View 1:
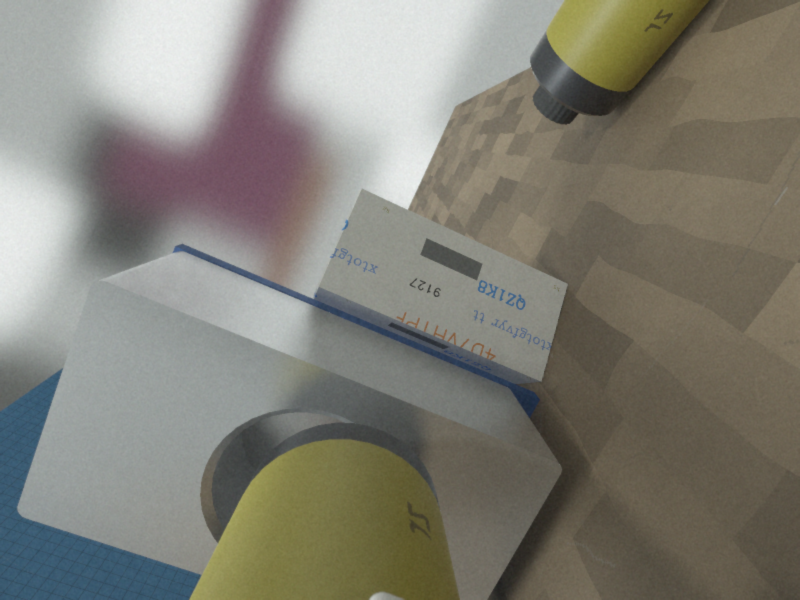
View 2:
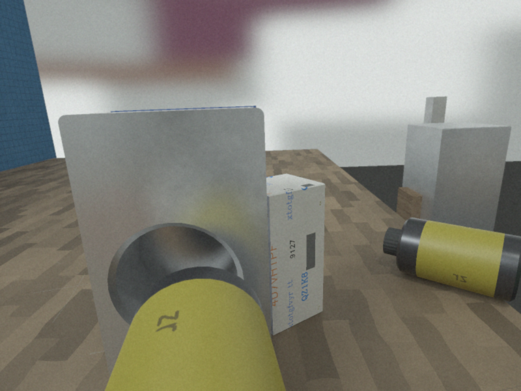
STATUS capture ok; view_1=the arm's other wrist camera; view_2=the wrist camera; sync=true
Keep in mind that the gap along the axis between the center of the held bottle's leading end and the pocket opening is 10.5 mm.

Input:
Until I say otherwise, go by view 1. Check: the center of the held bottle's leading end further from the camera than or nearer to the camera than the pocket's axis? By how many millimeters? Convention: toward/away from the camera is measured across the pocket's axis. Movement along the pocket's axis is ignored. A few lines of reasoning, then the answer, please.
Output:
View 1: leading end at (342, 509), pocket at (301, 498)
View 2: leading end at (200, 321), pocket at (177, 285)
Let g be the gap along the axis, d the offset away from view 1's camera, and s the offset to the right in view 1
s ≈ 9.7 mm
In view 1 it looks 0.6 mm out along the axis: 0.6 g + 0.8 d - 0.05 s = 0.6
In view 2 it looks 10.9 mm across the axis (right is positive): -0.81 d + 0.59 s = 10.9
Solving: g = 10.3 mm, d = -6.4 mm
=> Nearer, 6.4 mm
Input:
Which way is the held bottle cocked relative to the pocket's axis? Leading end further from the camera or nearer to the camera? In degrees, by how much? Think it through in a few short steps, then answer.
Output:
Leading end at (342, 509)
20 mm back along its center line: (334, 574)
If it were straight, that would be at (336, 583)
The difference has a component of 8.8 px nearer to the camera
At about 4.81 px/mm, that's 8.8 / 4.81 = 1.8 mm
Its back end leans asin(1.8 / 20) = 5° that way, so its leading end points further from the camera
=> Further, 5 deg
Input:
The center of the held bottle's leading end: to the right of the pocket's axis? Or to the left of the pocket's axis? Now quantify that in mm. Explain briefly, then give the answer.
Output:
Leading end at (342, 509), pocket at (301, 498)
Gap along the axis ≈ 10.5 mm
Pushed straight in, it lands at (345, 480)
Its miss has a component of 41.0 px to the right
Scale that way ≈ 4.24 px/mm
Offset = 41.0 / 4.24 = 9.7 mm
=> Right, 9.7 mm
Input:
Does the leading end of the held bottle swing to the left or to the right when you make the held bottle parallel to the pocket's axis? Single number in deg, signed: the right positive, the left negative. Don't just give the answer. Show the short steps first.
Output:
Leading end at (342, 509)
20 mm back along its center line: (334, 574)
If it were straight, that would be at (336, 583)
The difference has a component of 3.4 px to the left
At about 5.71 px/mm, that's 3.4 / 5.71 = 0.6 mm
Its back end leans asin(0.6 / 20) = 2° that way, so its leading end points to the right
=> -2
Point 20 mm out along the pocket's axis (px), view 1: (286, 563)
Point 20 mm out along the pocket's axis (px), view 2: (164, 323)
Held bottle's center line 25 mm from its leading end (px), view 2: (198, 381)
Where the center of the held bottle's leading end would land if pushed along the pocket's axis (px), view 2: (203, 302)
